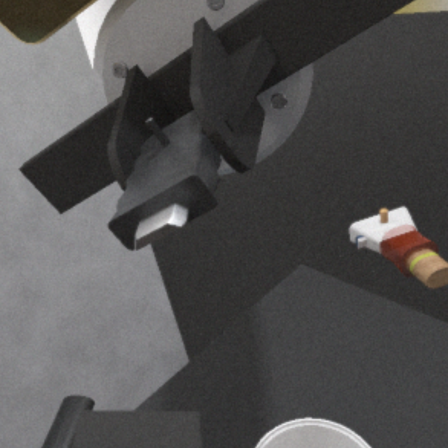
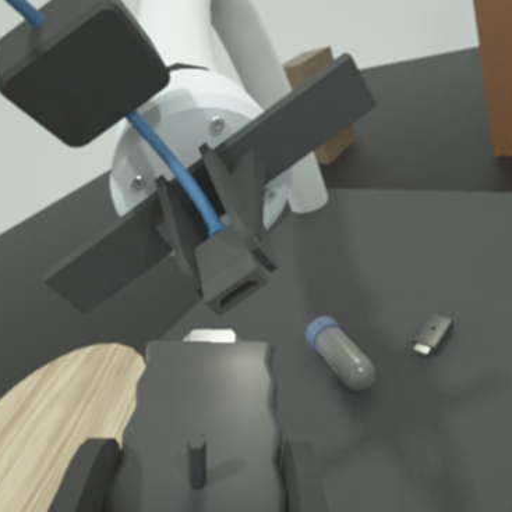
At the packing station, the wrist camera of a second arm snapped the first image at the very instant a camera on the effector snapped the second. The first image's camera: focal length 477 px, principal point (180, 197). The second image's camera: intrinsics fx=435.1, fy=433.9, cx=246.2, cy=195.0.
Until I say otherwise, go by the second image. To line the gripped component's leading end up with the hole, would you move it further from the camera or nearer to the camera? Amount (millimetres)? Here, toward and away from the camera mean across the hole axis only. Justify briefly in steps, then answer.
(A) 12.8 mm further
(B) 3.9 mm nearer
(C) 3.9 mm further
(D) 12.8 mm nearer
The second image: leading end at (212, 334), hole at (237, 292)
The first image: leading end at (155, 235), hole at (141, 427)
Let g be the gap along the axis, d the offset away from the second image's camera, and s the offset to the right in the second image
s ≈ -6.6 mm
In the second image it looks 5.3 mm out along the axis: 0.64 g + 0.77 d + 0.04 s = 5.3
In the first image it looks 27.8 mm out along the axis: 0.75 g - 0.59 d - 0.32 s = 27.8
Solving: g = 24.1 mm, d = -12.8 mm
Final answer: A

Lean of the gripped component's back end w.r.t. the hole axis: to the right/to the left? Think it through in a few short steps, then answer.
Leading end at (212, 334)
20 mm back along its center line: (203, 440)
If it were straight, that would be at (234, 444)
The difference has a component of 28.6 px to the left
At about 7.98 px/mm, that's 28.6 / 7.98 = 3.6 mm
Its back end leans asin(3.6 / 20) = 10° that way, so its leading end points to the right
Final answer: left

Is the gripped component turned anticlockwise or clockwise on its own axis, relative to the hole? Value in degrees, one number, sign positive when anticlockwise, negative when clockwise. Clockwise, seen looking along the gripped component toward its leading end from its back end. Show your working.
Across its leading end, its midline runs from (186, 334) to (239, 334)
Matched to the hole, that would run from (191, 346) to (234, 321)
So it's rolled about 36° clockwise
Final answer: -36

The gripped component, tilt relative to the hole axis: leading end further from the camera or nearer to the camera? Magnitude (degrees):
further, 6°
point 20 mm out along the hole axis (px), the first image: (149, 326)
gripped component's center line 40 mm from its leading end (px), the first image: (183, 133)
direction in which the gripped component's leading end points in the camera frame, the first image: [-0.12, 0.53, -0.84]
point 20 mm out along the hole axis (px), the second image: (256, 357)
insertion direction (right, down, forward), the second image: [-0.21, -0.43, 0.88]
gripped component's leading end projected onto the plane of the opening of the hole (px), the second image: (197, 255)
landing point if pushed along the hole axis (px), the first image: (146, 332)
